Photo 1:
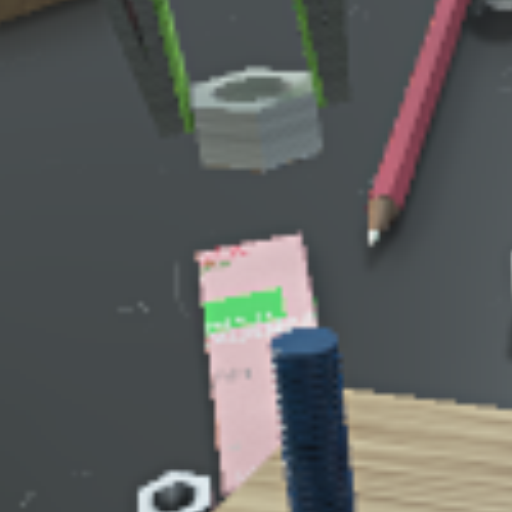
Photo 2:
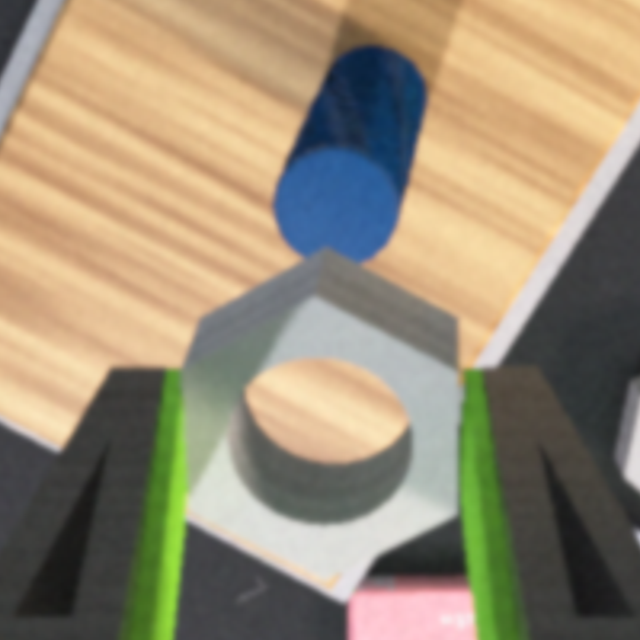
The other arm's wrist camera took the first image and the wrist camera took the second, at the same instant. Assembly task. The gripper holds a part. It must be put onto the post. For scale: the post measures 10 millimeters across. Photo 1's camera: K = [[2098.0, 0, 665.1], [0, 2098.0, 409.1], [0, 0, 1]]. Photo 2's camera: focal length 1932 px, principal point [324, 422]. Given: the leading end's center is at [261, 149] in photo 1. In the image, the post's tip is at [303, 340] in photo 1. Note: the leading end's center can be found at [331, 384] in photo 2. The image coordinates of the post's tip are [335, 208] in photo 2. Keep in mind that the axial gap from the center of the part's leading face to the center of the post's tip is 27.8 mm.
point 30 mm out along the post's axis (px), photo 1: [280, 138]
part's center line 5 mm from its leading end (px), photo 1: [255, 114]
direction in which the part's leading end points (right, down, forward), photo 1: [0.06, 0.89, 0.45]
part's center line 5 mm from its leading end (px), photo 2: [325, 418]
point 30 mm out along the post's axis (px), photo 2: [283, 359]
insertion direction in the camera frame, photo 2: [0.11, -0.41, 0.91]
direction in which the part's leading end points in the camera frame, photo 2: [0.08, -0.43, 0.90]
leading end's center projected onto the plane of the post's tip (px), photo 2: [371, 240]
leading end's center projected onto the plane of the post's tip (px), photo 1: [283, 335]
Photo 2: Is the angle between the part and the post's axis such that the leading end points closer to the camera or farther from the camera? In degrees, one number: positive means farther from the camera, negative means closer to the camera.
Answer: -0.6
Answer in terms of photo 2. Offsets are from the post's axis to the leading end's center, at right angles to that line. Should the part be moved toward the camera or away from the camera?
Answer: toward the camera
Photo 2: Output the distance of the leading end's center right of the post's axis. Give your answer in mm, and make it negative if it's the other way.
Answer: 3
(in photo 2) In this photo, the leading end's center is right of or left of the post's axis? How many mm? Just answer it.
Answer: right, 3 mm
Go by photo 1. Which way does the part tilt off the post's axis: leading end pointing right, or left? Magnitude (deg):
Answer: right, 1.7°
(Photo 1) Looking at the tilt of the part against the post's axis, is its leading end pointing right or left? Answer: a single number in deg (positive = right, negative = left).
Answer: 1.7
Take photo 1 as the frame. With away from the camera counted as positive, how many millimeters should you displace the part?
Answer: -2 mm
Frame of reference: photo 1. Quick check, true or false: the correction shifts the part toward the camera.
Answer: True
